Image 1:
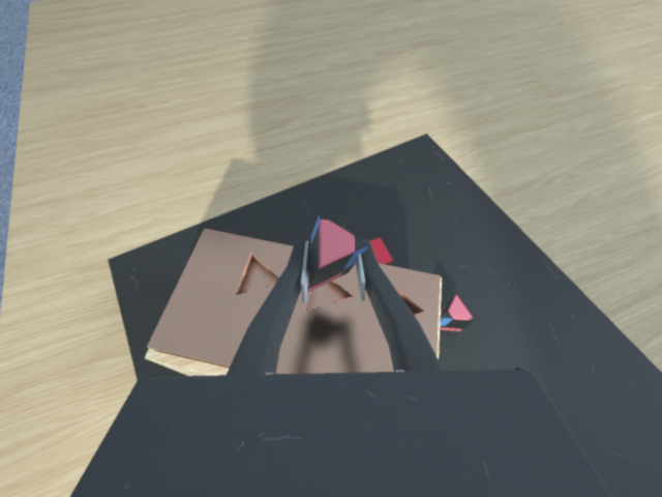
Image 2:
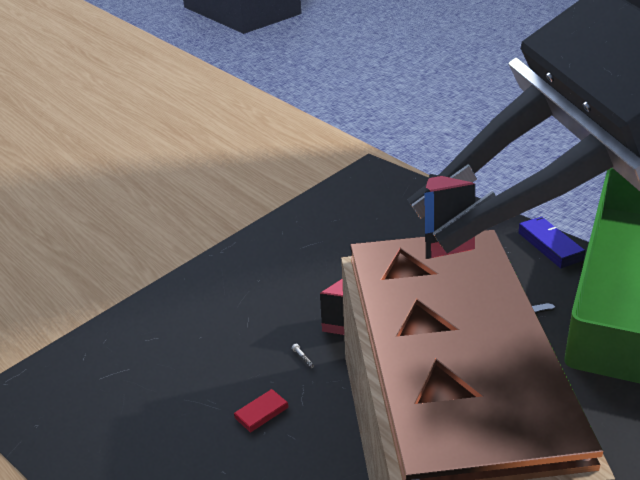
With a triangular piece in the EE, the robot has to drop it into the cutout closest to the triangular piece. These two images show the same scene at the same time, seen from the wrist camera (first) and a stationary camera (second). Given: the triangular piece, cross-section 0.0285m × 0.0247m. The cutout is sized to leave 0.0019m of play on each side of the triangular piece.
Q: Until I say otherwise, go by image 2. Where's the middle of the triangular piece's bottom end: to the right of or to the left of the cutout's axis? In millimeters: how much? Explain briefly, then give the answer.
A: Lower end at (443, 249), cutout at (423, 320)
Gap along the axis ≈ 50.1 mm
Pushed straight in, it lands at (440, 321)
Its miss has a component of 16.3 px to the right
Scale that way ≈ 1.78 px/mm
Offset = 16.3 / 1.78 = 9.2 mm
Answer: 9.2 mm right

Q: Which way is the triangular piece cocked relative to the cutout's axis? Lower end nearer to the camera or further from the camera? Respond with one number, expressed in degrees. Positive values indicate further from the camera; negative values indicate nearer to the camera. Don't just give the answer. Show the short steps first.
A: Lower end at (443, 249)
30 mm back along its center line: (443, 196)
If it were straight, that would be at (445, 201)
The difference has a component of 6.2 px further from the camera
At about 1.04 px/mm, that's 6.2 / 1.04 = 6.0 mm
Its upper end leans asin(6.0 / 30) = 12° that way, so its lower end points nearer to the camera
Answer: -12

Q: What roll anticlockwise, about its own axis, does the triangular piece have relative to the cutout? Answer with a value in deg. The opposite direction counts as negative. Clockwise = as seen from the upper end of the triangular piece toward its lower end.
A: 13
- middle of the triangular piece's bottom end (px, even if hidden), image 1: (320, 271)
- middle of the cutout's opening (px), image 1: (325, 290)
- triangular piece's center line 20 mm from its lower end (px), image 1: (328, 256)
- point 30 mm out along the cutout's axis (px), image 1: (326, 272)
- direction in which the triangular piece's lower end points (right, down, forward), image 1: [-0.23, 0.44, 0.87]
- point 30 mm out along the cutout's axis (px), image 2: (425, 279)
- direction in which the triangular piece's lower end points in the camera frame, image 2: [0.06, 0.92, 0.40]
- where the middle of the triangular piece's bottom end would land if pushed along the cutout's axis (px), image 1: (320, 301)

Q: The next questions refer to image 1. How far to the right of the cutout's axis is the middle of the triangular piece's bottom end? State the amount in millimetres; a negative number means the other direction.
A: -3.3

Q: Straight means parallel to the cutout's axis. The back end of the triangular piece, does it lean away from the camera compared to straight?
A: No

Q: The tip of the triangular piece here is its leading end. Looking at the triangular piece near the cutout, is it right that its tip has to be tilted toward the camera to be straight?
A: Yes
